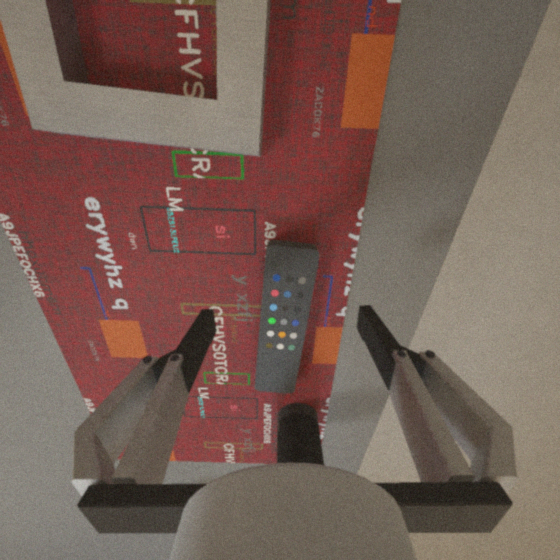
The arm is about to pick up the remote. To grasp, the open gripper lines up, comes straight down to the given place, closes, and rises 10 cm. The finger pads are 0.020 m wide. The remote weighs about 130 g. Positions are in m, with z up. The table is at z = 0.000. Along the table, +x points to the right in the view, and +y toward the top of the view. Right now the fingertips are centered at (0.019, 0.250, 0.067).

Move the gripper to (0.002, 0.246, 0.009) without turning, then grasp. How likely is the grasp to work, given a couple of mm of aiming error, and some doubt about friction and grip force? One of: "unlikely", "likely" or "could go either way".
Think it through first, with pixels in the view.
Open fingertips: (213, 289) and (323, 287)
Their height above the table: 0.009 m
Way in: clear.
The fingers overlap it by 0.010 m from their tips.
Width at the pads: 0.047 m
Once gripped, the pads press on it head-on.
Weight: about 130 g
Center of mass: (282, 325), 0.046 m horizontally from the middle of where it's gripped
The pads can hold that.
Answer: likely

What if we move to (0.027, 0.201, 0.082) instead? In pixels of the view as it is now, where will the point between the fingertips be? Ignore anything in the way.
(296, 381)

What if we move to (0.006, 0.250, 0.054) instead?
(269, 309)

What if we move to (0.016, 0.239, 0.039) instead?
(282, 310)

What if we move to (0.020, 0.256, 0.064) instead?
(287, 309)

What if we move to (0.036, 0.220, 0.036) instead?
(303, 326)

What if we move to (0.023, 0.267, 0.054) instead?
(291, 291)

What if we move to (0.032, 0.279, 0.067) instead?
(305, 284)

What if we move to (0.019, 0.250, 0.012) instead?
(285, 286)
